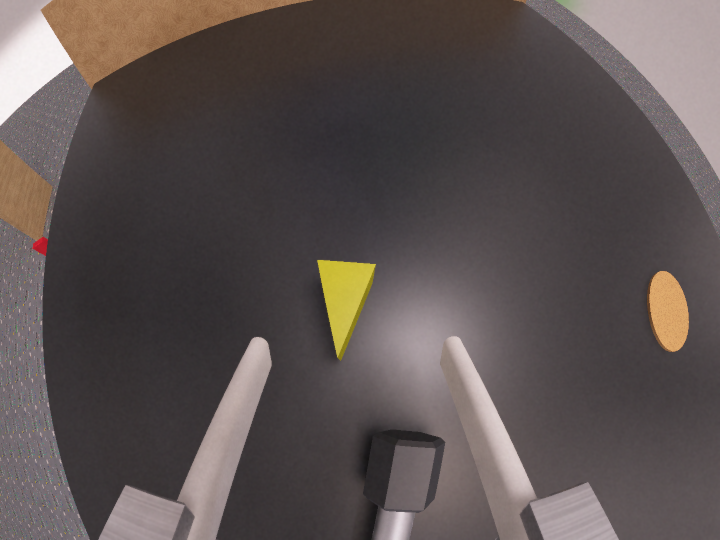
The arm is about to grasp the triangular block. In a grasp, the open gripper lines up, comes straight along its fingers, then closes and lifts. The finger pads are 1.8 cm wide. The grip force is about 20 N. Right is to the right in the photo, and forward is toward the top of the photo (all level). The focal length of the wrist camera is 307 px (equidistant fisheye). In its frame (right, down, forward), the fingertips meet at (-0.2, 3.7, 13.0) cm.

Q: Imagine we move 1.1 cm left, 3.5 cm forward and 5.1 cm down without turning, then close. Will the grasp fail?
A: No.

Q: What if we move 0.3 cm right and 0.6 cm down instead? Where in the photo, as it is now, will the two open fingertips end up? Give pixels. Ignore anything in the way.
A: (280, 353) and (443, 352)

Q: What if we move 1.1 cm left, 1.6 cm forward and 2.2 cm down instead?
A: (263, 324) and (407, 324)
